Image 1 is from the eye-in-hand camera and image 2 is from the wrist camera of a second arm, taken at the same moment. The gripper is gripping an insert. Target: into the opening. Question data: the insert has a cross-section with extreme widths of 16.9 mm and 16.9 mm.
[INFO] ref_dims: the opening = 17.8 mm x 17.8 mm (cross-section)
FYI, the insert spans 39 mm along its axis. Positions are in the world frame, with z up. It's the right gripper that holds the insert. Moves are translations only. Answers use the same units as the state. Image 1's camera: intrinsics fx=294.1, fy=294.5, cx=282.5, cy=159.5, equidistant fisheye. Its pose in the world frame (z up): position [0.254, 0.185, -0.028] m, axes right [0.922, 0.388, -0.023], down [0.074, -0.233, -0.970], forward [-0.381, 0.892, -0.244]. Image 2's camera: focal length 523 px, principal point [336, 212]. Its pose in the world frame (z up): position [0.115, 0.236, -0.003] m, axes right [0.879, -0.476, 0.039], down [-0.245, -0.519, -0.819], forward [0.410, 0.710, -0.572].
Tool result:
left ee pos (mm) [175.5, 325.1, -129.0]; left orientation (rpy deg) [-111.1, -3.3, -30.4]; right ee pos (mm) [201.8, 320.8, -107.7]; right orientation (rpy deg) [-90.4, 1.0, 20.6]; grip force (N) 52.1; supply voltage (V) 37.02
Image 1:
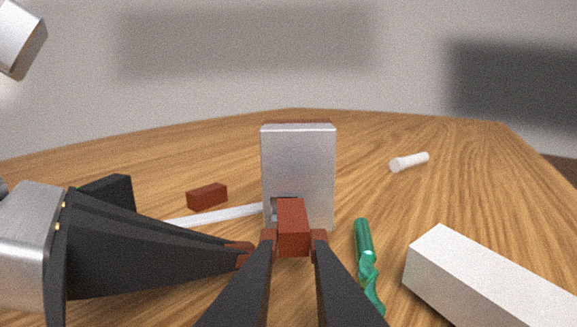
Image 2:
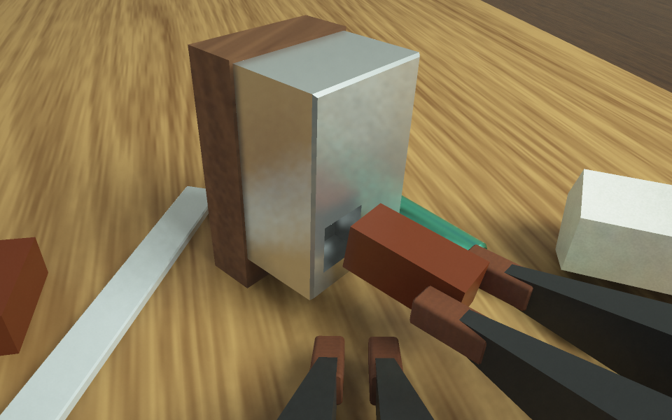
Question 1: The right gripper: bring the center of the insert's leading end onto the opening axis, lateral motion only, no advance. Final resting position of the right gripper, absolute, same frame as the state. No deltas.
[198.0, 319.4, -109.4]

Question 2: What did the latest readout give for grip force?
52.1 N

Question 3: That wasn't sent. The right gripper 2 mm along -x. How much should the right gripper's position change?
[-2.0, 0.0, 0.0]
